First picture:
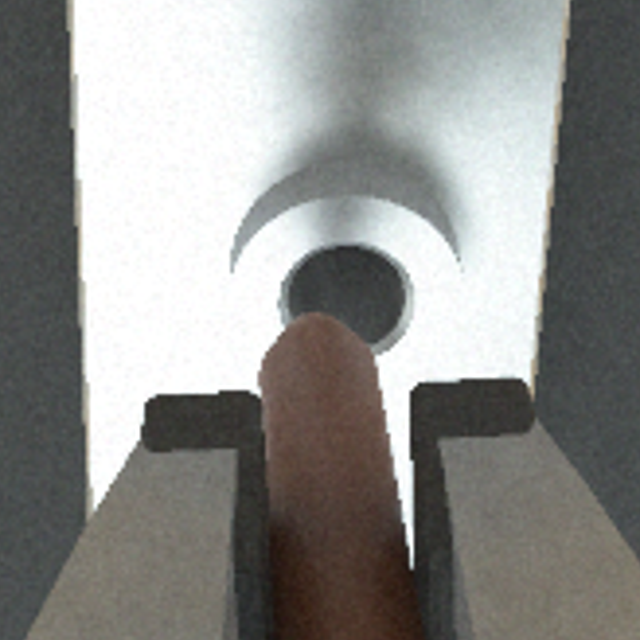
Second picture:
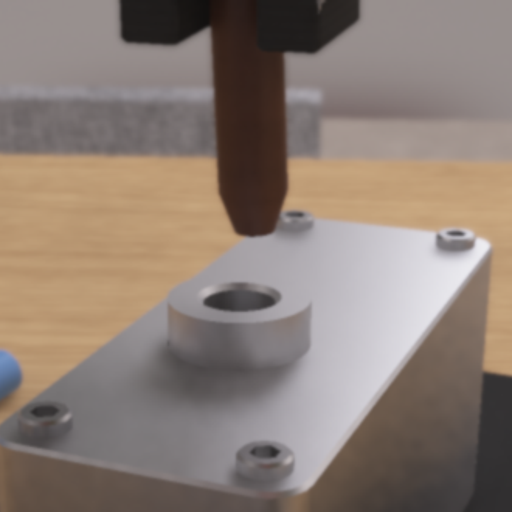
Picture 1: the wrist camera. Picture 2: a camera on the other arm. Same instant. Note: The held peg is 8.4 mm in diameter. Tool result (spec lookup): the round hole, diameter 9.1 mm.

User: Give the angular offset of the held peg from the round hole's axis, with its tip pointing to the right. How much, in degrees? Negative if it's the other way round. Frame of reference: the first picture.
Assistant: -2
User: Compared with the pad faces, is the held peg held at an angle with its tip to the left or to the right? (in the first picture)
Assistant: Left
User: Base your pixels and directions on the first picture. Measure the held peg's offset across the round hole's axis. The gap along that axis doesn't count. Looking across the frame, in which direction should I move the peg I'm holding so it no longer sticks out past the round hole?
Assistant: To the right.
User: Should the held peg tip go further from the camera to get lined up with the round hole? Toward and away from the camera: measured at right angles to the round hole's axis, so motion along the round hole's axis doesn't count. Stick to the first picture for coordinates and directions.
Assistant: Yes
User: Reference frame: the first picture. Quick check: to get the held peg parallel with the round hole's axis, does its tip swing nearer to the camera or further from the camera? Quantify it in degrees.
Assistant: Nearer, 1°
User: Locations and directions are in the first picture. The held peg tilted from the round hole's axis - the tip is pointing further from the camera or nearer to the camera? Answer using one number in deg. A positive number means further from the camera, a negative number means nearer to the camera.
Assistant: 1
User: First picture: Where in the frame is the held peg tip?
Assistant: (314, 343)
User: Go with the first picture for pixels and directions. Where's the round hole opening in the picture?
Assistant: (346, 303)
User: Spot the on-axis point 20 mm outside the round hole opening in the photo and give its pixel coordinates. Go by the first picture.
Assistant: (355, 442)
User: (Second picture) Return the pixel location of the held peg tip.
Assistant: (254, 230)
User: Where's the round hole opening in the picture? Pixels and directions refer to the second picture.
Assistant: (239, 296)
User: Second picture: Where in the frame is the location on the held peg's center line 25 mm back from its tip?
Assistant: (246, 18)
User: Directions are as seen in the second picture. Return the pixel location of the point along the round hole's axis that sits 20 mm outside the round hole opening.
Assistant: (239, 138)
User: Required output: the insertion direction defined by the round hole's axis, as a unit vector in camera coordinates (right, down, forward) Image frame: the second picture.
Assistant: [0.00, 0.92, 0.40]
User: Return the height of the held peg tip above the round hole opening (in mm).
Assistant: 9 mm
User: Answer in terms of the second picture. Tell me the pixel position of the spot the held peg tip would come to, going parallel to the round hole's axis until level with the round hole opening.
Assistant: (254, 304)
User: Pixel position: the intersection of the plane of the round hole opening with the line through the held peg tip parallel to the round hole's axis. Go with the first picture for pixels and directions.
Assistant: (312, 283)
